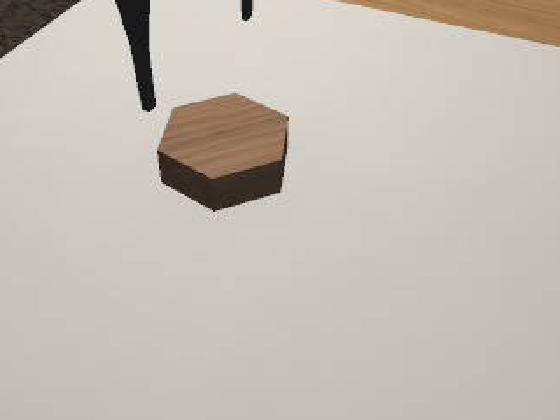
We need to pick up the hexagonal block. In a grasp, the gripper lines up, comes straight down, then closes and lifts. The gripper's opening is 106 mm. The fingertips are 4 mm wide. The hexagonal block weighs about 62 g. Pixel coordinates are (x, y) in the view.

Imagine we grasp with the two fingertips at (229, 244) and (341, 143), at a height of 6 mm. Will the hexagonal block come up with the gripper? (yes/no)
no
